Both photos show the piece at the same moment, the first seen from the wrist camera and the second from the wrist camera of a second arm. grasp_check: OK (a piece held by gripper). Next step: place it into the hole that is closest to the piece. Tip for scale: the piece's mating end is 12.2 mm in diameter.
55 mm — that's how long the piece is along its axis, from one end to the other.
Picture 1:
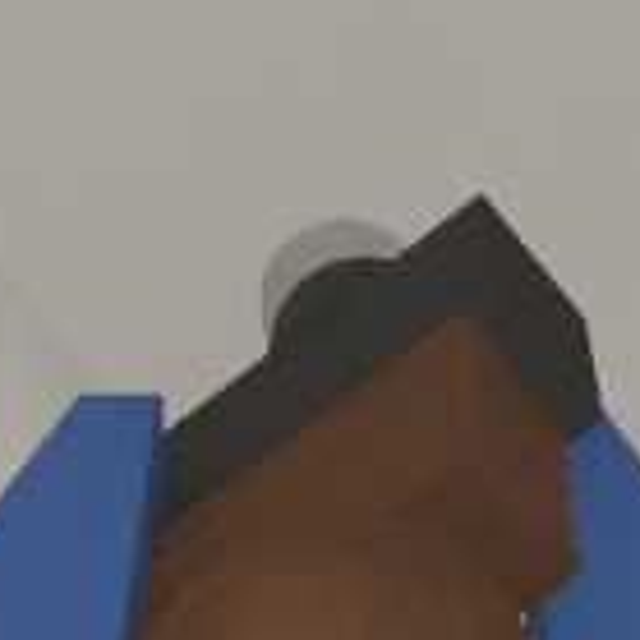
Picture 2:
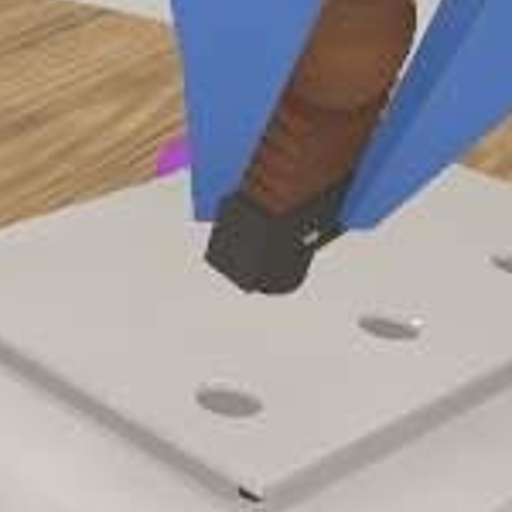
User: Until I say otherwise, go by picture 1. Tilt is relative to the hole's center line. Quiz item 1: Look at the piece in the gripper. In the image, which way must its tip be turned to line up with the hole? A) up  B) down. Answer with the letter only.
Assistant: B
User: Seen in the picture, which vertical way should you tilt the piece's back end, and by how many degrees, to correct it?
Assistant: Up, 18°
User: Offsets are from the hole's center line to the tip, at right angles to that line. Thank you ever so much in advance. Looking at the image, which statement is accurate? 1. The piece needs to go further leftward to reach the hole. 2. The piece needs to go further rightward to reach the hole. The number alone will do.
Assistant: 1
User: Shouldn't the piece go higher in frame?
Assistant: Yes
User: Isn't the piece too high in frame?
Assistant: No
